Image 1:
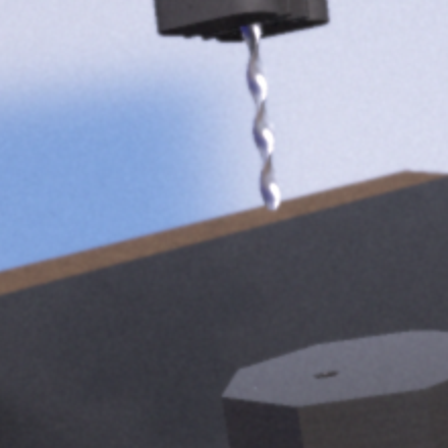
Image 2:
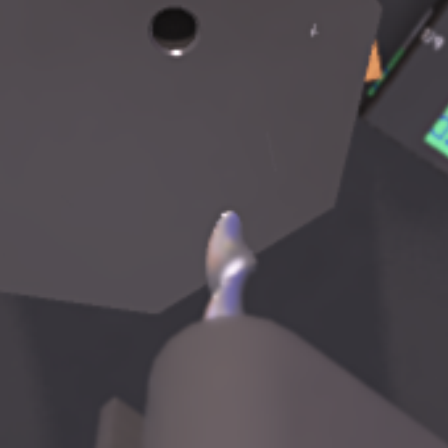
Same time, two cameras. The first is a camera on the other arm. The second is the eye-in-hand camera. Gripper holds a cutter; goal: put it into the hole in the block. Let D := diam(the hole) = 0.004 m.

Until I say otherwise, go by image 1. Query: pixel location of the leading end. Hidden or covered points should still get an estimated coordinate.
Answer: (272, 209)
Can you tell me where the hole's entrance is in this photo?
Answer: (325, 374)
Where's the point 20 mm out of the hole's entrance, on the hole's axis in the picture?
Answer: (309, 264)
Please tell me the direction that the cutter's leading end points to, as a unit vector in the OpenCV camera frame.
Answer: [0.11, 0.99, 0.07]
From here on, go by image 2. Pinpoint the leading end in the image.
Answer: (232, 232)
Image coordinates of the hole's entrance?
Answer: (174, 31)
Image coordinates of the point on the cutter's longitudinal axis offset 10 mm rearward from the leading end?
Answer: (230, 307)
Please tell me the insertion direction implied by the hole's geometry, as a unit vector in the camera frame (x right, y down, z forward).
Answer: [-0.06, -0.42, 0.91]
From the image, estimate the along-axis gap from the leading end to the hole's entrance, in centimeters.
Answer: 3.0 cm
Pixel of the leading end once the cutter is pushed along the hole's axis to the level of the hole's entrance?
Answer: (224, 71)
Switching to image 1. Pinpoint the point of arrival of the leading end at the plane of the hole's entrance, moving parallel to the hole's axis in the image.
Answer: (298, 374)
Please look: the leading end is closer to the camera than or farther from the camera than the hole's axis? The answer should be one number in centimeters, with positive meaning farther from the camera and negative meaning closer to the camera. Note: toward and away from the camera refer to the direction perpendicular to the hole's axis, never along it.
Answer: +0.4
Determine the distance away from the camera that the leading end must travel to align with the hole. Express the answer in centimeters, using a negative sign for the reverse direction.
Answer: -0.4
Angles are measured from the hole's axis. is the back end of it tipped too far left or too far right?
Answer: right
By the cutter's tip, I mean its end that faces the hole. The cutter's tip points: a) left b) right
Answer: a
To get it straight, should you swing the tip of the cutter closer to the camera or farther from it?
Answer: farther
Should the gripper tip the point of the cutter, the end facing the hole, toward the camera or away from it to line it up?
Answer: Away from it
